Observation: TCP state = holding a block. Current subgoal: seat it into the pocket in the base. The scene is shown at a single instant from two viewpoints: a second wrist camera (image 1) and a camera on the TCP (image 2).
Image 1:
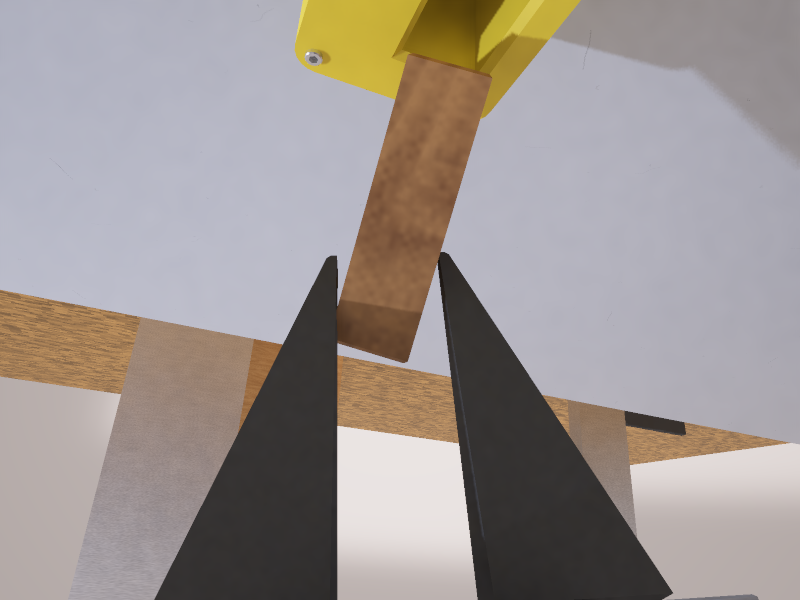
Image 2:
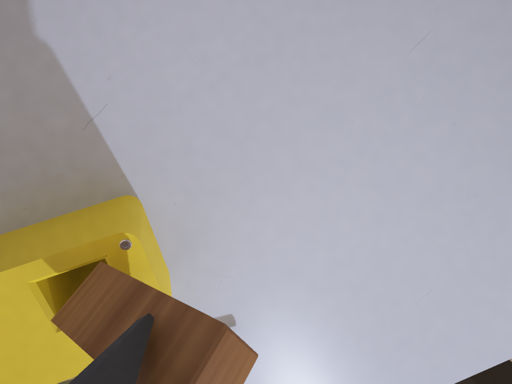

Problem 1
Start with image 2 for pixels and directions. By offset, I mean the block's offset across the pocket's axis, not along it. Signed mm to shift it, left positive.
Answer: 5.5 mm

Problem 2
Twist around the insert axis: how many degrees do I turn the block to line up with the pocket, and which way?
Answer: 21°, clockwise

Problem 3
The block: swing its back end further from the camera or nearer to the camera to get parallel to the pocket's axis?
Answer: further

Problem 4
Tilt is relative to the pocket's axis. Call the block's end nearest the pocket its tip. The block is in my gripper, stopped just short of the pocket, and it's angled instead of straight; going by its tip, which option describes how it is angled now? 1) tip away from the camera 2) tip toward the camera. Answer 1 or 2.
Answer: 1

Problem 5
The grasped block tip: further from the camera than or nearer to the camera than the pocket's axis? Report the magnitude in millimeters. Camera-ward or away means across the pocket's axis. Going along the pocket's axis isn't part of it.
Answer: nearer, 3.6 mm

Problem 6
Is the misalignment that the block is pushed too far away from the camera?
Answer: No

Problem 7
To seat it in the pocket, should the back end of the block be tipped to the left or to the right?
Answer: left

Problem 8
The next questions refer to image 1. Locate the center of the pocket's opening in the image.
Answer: (463,30)

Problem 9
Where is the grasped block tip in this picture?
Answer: (450,77)

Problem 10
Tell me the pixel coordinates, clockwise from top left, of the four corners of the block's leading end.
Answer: (412,52), (489,74), (482,98), (417,80)

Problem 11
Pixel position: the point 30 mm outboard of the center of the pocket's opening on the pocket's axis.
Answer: (461,126)

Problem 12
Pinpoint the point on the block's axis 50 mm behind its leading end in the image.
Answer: (395,268)

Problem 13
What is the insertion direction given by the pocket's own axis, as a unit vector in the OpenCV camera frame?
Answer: [0.06, -0.91, 0.40]

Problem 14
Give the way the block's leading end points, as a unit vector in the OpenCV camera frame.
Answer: [0.28, -0.95, -0.13]

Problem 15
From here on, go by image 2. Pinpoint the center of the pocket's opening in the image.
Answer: (81,294)

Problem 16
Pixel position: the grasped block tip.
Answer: (94,302)

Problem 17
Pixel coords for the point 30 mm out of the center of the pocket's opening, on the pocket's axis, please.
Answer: (66,346)

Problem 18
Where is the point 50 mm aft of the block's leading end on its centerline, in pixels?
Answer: (172,354)

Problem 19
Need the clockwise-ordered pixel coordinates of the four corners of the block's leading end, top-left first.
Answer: (99,263), (130,287), (89,340), (53,318)

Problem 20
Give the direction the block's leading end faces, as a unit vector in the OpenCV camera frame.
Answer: [-0.75, -0.11, 0.65]

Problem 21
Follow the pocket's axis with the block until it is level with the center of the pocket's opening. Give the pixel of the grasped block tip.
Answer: (97,288)

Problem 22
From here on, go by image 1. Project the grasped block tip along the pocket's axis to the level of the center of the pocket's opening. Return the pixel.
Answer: (451,50)
